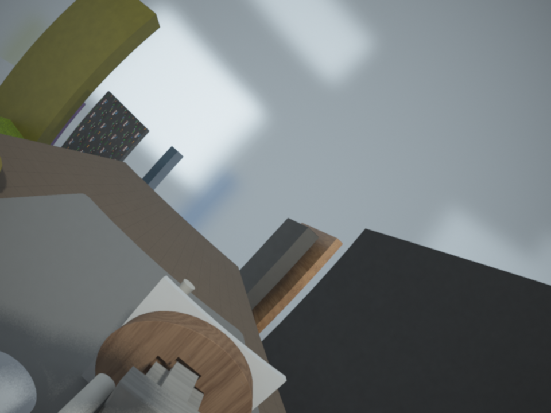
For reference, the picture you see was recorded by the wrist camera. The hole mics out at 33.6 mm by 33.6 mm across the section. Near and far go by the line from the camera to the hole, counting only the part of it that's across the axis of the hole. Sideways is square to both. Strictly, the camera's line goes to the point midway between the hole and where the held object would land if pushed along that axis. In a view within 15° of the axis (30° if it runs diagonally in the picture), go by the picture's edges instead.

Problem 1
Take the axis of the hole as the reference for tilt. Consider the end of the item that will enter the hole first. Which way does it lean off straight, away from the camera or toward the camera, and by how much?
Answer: Toward the camera, 4°
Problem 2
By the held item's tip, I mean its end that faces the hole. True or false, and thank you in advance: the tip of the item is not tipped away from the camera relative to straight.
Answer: True
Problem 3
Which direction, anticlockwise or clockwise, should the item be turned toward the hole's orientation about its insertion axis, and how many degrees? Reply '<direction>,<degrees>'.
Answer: clockwise,6
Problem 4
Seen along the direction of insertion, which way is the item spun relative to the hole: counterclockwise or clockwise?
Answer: It's spun counterclockwise.
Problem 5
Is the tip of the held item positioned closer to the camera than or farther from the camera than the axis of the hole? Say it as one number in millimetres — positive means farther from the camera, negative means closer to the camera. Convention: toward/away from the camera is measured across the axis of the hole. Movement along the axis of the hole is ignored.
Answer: -6.5
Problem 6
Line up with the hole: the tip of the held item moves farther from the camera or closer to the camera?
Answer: Farther
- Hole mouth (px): (172, 383)
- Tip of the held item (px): (174, 384)
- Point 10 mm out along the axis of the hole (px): (167, 391)
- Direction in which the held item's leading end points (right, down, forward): [0.00, 0.00, 1.00]
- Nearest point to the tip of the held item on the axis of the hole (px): (168, 391)
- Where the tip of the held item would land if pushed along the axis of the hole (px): (178, 376)
